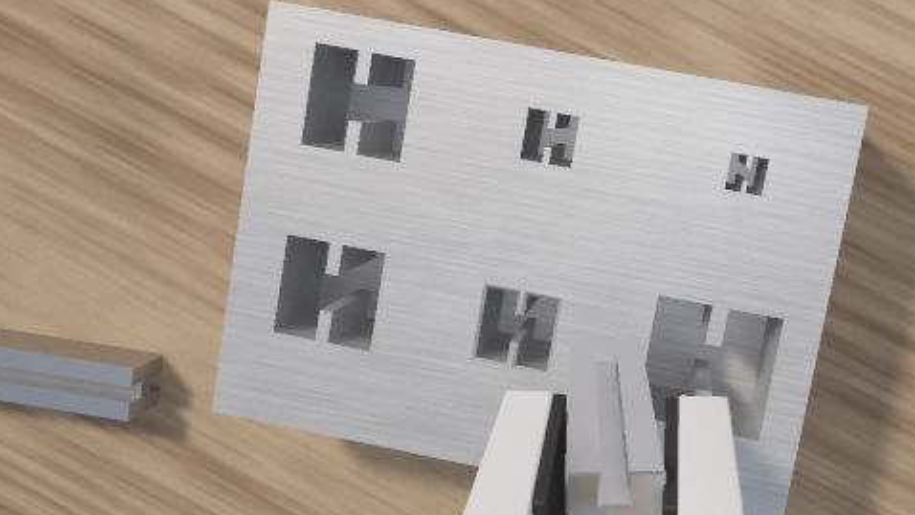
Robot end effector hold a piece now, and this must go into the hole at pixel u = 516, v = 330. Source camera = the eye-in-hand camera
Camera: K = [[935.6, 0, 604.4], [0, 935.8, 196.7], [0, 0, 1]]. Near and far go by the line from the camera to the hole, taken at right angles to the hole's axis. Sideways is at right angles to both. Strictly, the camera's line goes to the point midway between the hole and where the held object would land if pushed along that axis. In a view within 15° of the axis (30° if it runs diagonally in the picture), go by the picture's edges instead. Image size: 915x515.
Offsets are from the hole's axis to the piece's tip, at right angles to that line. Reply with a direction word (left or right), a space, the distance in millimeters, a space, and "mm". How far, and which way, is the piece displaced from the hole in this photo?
right 20.7 mm
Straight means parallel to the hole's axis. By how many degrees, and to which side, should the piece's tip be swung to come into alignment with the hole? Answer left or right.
7.9 degrees, right
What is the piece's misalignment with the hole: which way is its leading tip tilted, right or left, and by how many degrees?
Left, 7.9 degrees
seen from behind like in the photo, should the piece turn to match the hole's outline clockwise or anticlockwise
clockwise
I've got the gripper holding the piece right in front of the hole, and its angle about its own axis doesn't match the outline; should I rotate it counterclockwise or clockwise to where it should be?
Rotate it 9.9° clockwise.
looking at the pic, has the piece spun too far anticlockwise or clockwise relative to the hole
anticlockwise
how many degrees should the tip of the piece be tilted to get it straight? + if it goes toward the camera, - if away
-2.2°
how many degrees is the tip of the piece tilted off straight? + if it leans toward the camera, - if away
+2.2°
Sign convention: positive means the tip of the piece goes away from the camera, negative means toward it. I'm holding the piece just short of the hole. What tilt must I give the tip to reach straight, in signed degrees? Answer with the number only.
2.2
